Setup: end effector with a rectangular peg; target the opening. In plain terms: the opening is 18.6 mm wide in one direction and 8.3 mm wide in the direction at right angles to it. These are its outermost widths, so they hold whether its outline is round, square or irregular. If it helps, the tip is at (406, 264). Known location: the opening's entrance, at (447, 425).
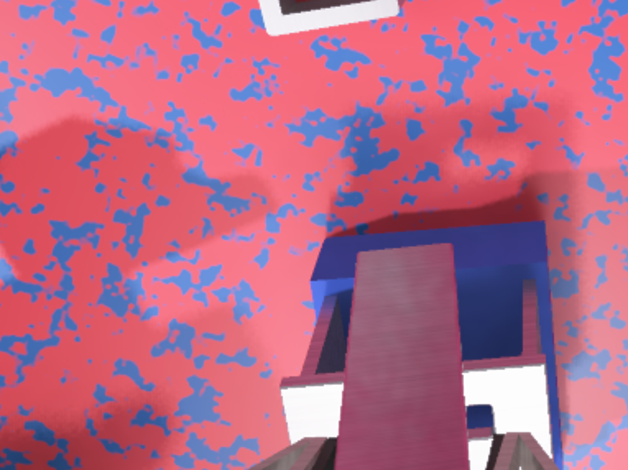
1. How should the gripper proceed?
Tilt the rectangular peg's back end 5 degrees to the left and 5 degrees further from the camera, pivoting on its tip. Move the rectangular peg 12.1 mm to the right and 39.3 mm further from the camera. Then guide it straight in.
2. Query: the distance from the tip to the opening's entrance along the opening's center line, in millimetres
5.3
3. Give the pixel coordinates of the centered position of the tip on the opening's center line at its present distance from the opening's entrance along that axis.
(445, 441)
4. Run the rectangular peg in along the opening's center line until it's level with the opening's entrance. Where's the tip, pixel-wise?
(409, 251)
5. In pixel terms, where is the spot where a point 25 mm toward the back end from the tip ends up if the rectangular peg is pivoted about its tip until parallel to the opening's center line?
(392, 339)
